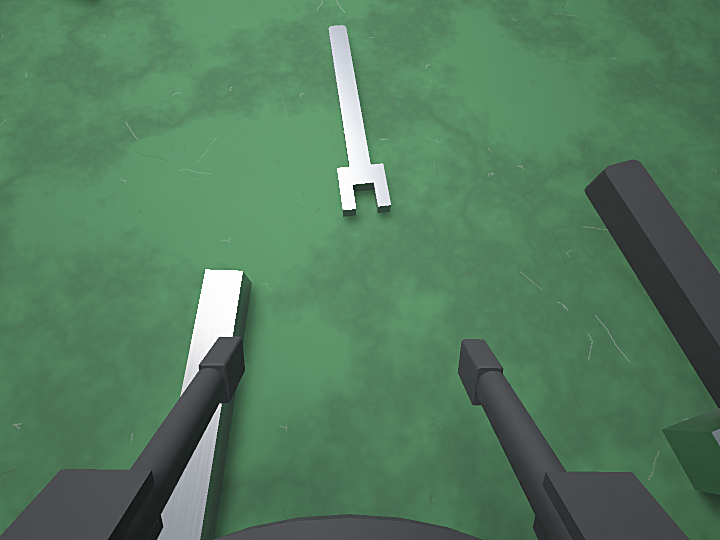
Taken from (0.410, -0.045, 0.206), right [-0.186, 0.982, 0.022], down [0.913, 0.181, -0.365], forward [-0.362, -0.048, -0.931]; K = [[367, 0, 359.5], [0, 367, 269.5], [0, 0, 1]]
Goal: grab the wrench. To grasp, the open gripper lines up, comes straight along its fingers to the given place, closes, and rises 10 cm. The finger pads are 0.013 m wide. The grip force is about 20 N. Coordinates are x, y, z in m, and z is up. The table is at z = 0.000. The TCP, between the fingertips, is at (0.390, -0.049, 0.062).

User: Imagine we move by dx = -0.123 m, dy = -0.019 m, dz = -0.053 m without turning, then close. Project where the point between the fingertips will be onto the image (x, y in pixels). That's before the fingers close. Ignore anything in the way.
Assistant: (360, 171)

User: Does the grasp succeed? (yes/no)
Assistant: yes
